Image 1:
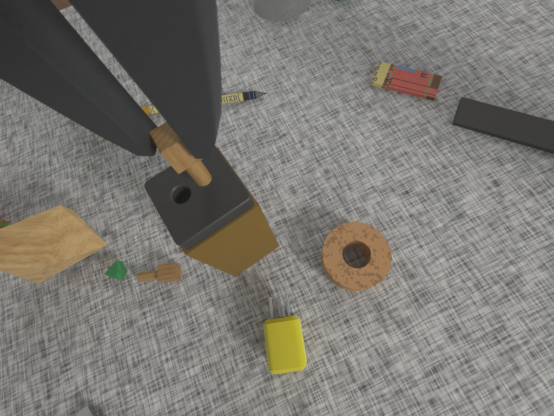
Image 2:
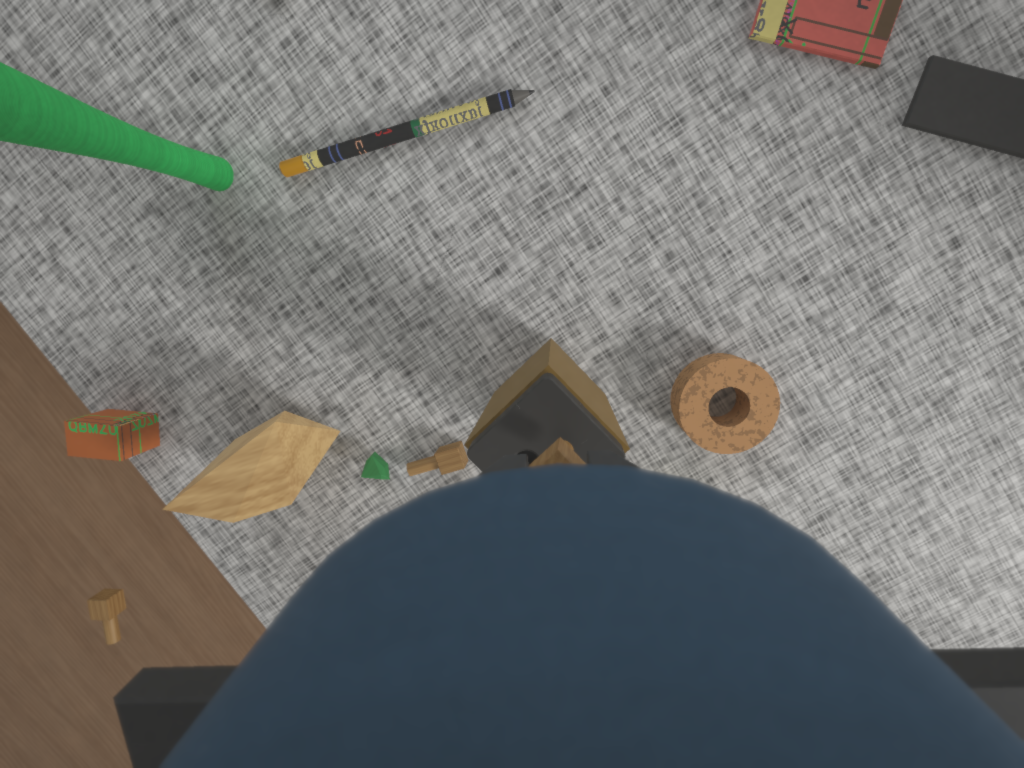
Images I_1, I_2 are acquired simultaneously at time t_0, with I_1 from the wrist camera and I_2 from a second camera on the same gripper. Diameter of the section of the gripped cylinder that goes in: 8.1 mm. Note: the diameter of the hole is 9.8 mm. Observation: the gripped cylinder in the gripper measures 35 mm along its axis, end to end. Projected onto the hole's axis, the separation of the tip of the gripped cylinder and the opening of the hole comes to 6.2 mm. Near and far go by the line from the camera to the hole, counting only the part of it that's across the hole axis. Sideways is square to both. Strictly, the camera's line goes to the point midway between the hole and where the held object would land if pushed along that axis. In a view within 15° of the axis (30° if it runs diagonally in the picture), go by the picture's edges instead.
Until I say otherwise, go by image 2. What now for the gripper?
Swing the gripped cylinder's tail end 3 degrees right and 4 degrees away from the camera, pivoting on its tip. Move the gripped cylinder 12.6 mm left and 8.0 mm away from the camera. Then push it straight in.
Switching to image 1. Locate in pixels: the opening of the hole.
(180, 194)
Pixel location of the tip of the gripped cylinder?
(203, 179)
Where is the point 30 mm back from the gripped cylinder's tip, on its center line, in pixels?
(174, 140)
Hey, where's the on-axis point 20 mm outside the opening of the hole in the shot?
(161, 177)
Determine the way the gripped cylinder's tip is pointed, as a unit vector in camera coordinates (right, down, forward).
[0.14, 0.41, 0.90]
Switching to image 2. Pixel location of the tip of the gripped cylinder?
(562, 451)
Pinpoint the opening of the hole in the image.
(526, 463)
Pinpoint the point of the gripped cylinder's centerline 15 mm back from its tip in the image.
(560, 462)
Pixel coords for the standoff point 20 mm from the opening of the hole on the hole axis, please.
(522, 484)
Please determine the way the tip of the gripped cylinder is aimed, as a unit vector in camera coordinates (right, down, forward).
[0.12, -0.11, 0.99]
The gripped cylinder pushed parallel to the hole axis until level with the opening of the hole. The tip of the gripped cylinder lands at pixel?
(561, 445)
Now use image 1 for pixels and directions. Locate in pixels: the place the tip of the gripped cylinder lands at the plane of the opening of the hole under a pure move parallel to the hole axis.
(208, 184)
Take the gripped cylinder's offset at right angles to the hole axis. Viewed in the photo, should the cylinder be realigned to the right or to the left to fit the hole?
Left
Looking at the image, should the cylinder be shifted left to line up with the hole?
Yes
